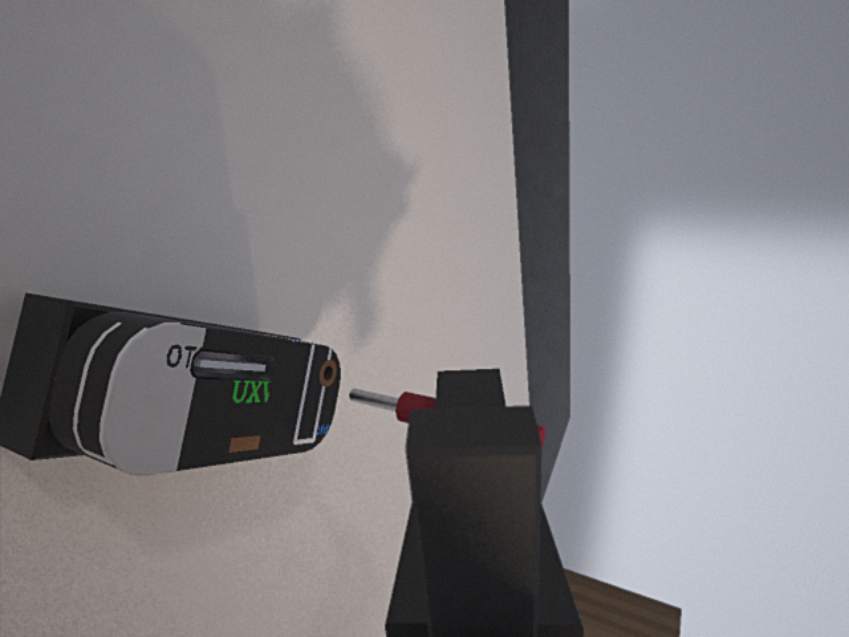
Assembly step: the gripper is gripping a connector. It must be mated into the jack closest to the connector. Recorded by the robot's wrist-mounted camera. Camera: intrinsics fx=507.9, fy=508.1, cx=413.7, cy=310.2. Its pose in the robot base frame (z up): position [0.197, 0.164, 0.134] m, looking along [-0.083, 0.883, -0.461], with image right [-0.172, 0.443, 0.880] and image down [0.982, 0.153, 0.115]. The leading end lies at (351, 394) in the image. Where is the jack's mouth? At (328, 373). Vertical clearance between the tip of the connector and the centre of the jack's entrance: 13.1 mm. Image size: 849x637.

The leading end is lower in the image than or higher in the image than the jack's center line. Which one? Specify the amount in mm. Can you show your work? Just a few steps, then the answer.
Leading end at (351, 394), jack at (328, 373)
Gap along the axis ≈ 13.1 mm
Pushed straight in, it lands at (316, 386)
Its miss has a component of 15.3 px toward the bottom of the picture
Scale that way ≈ 3.27 px/mm
Offset = 15.3 / 3.27 = 4.7 mm
Final answer: 4.7 mm lower

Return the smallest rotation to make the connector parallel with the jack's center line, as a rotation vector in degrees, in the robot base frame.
[-3, 0, 0]

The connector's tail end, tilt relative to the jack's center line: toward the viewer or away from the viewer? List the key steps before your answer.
If it were straight, the connector would be seen about 57° from end-on
It's seen about 54° from end-on
Its tail end leans 57 - 54 = 3° toward the viewer, so its leading end points away from the viewer
Final answer: toward

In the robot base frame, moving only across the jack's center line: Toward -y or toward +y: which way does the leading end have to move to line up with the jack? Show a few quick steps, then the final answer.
Move toward the bottom of the picture ≈ -4.7 mm, along [1.00, -0.10, 0.00]
Move away from the viewer ≈ 4.1 mm, along [0.10, 1.00, 0.00]
y: -4.7 × -0.1 + 4.1 × 1.0 = 4.6 mm
Final answer: +y

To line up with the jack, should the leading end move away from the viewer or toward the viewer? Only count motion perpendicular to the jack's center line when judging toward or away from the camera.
away

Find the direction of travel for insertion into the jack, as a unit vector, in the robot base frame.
[0.00, 0.00, -1.00]
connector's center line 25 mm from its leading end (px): (425, 411)
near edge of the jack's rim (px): (323, 372)
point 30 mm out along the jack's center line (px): (411, 391)
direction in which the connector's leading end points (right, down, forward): [-0.86, -0.10, 0.50]
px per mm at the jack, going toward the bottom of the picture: 3.2
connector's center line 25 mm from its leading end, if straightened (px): (427, 412)
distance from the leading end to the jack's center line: 6.2 mm
